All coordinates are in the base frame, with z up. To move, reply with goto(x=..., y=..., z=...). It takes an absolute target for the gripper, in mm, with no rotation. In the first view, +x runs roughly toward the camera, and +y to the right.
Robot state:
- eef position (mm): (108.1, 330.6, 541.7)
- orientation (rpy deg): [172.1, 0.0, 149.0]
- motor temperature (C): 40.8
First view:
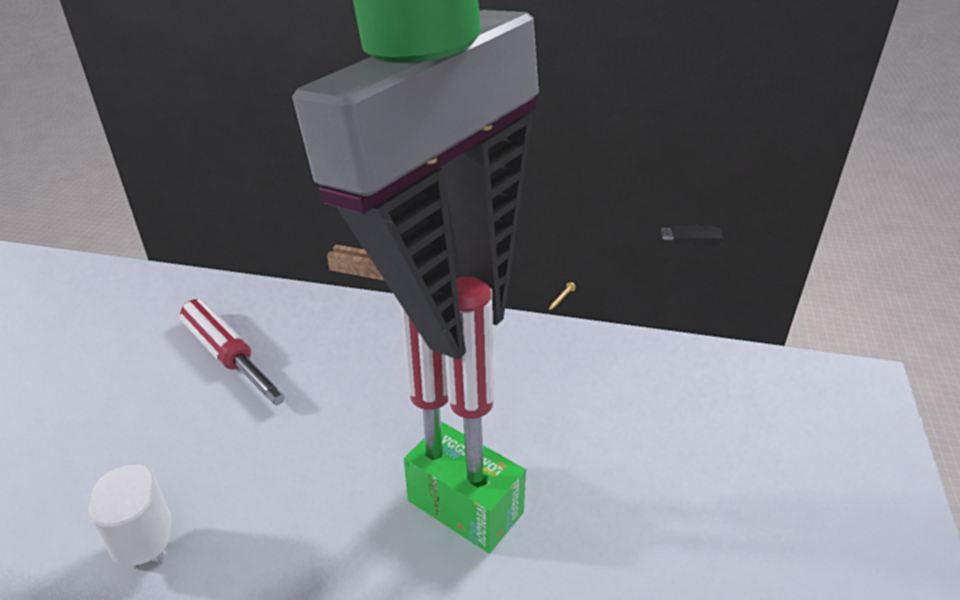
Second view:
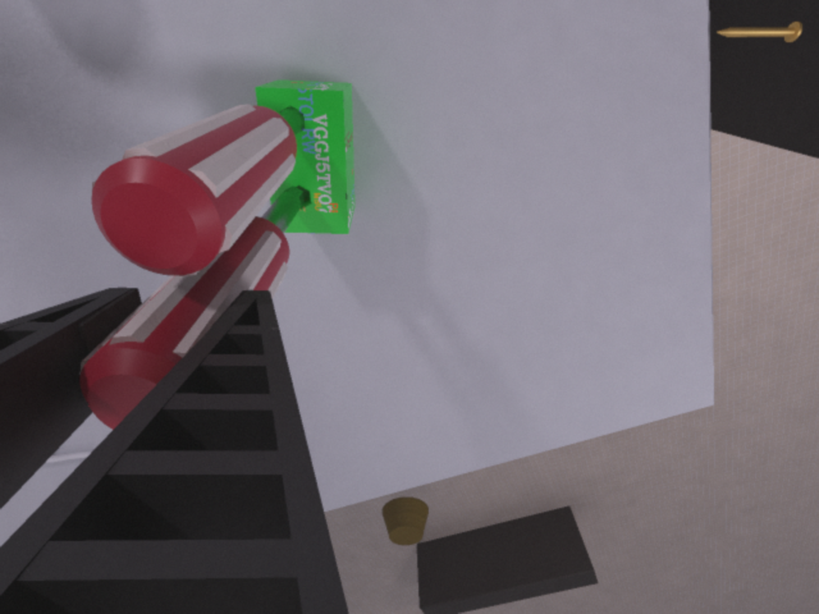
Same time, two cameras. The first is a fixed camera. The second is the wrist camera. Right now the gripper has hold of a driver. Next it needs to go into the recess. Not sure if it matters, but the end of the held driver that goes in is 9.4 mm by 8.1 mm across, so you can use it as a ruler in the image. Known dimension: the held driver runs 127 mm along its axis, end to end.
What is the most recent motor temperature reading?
40.8 C

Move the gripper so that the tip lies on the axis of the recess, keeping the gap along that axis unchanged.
goto(x=107.4, y=332.4, z=541.7)

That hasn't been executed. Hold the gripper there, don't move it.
goto(x=108.1, y=330.6, z=541.7)
